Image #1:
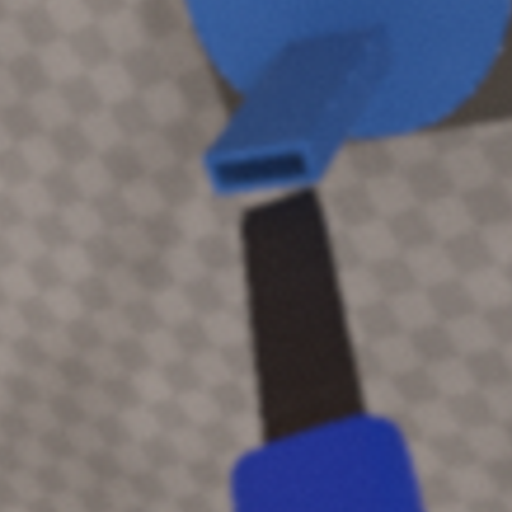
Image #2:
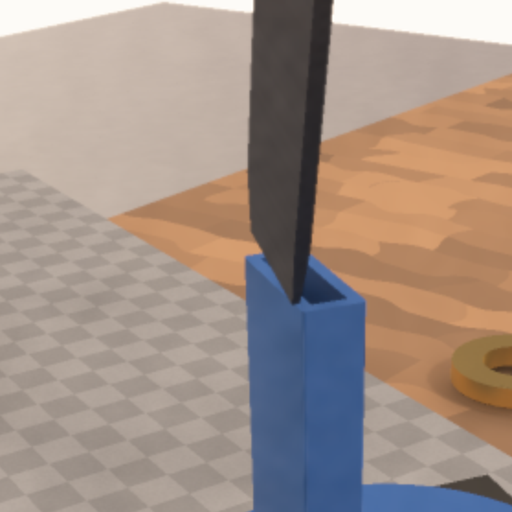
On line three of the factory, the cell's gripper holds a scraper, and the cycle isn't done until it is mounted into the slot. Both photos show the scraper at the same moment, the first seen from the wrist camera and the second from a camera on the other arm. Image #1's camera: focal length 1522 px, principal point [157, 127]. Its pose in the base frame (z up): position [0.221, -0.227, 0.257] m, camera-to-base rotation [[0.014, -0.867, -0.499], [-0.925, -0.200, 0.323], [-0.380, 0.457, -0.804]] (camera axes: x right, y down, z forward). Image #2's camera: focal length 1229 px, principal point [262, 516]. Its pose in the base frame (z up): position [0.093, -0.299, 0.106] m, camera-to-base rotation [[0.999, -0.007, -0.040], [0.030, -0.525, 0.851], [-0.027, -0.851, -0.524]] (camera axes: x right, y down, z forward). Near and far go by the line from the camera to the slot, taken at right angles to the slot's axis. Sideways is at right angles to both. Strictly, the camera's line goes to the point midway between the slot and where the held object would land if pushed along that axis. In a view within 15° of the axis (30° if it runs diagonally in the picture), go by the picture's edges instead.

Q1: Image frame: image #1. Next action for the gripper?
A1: Tilt the scraper's tail end 18° to the left and 14° further from the camera, pivoting on its tip. Move the scraper 5 mm to the left and 1 mm nearer to the camera. Then slide it straight in.
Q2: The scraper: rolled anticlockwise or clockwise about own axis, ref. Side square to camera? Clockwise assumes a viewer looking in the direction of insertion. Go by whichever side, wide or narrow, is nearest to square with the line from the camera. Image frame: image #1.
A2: anticlockwise
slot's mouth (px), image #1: [260, 169]
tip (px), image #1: [278, 199]
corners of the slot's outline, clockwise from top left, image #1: [212, 163], [301, 150], [309, 174], [221, 186]
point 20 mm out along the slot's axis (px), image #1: [217, 232]
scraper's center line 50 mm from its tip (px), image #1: [307, 381]
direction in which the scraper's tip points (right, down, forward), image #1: [0.00, -0.43, 0.90]
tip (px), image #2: [274, 266]
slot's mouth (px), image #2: [302, 277]
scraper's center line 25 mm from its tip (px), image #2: [287, 67]
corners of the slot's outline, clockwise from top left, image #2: [260, 258], [294, 253], [347, 298], [311, 304]
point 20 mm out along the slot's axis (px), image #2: [300, 98]
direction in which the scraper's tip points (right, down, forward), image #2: [-0.04, 0.58, 0.81]
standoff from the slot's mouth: 3 mm
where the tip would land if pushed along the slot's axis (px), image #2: [275, 291]
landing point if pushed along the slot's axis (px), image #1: [284, 190]
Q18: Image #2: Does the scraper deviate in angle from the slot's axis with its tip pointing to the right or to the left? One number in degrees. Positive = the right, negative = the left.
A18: -4
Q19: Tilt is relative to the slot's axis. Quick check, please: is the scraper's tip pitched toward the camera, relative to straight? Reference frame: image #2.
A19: No
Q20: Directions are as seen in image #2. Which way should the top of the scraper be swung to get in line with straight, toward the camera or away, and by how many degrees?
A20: Away from the camera, 23°
